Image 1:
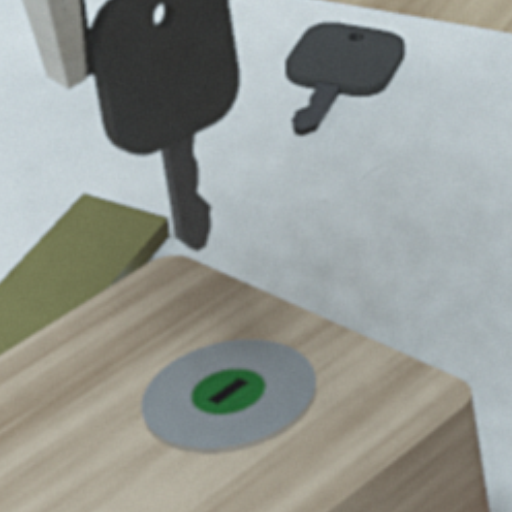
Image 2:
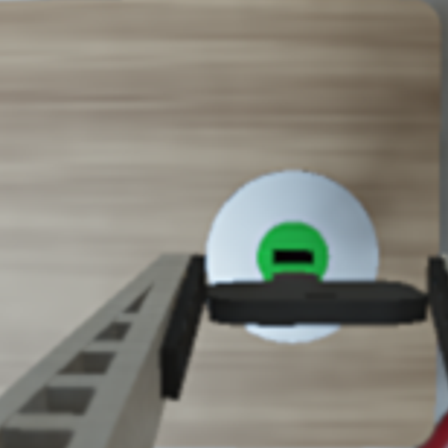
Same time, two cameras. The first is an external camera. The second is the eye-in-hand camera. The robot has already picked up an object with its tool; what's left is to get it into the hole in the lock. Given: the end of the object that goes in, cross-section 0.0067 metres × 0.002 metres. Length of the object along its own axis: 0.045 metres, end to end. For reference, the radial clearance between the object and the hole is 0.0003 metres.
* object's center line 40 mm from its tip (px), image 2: (319,308)
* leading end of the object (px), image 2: (293,277)
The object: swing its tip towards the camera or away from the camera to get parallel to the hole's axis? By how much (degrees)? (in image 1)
away, 4°
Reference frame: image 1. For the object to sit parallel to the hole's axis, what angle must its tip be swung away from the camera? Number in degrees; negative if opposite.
4
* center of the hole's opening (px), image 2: (292,257)
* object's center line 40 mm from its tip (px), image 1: (159,14)
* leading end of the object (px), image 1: (197,247)
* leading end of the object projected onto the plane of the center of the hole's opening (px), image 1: (227,390)
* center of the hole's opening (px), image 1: (228,391)
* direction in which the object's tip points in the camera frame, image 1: [0.14, 0.95, 0.29]
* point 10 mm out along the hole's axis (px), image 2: (292,264)
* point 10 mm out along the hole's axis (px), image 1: (217,340)
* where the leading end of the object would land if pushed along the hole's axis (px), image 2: (293,256)
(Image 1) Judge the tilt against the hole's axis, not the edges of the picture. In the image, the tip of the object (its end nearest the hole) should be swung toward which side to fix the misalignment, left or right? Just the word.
right
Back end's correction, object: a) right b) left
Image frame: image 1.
b
